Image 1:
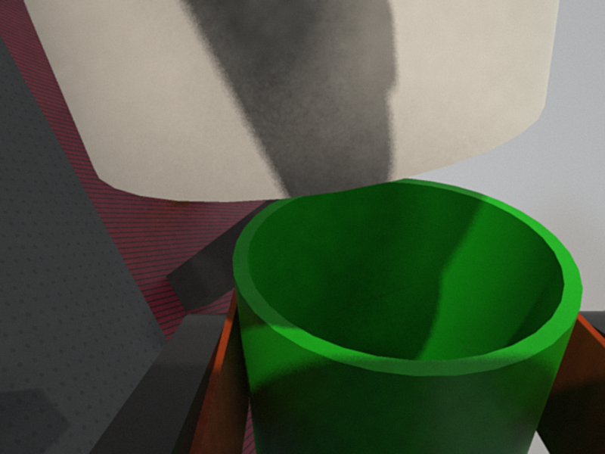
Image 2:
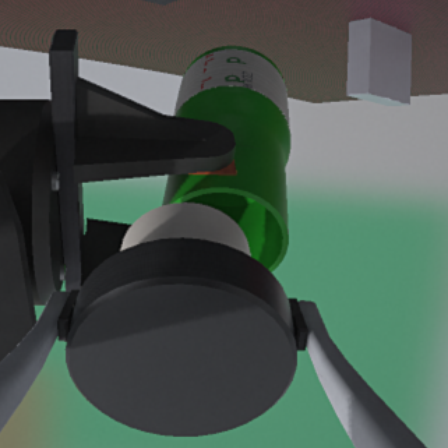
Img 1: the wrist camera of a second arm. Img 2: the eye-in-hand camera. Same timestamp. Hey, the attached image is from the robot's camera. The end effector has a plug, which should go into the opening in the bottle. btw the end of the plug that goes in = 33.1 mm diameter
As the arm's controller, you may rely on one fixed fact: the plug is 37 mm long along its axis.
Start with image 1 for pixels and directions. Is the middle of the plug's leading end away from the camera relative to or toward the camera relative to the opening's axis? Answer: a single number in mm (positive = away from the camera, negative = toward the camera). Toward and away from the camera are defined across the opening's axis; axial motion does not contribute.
-10.4

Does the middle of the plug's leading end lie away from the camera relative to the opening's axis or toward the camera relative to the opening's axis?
Toward

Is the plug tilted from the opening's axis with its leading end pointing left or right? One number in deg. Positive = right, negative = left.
7

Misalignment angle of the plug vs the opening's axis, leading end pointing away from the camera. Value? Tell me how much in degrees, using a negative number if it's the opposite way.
-3
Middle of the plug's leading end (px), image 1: (310, 112)
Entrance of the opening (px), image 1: (397, 247)
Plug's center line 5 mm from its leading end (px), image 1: (300, 41)
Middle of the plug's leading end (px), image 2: (185, 257)
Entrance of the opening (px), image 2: (222, 240)
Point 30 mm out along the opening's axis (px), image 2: (215, 323)
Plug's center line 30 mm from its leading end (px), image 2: (181, 344)
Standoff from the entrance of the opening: 18.4 mm
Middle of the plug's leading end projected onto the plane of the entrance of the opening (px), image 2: (192, 210)
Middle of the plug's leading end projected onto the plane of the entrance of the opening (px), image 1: (313, 302)

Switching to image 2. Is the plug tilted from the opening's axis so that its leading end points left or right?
Left
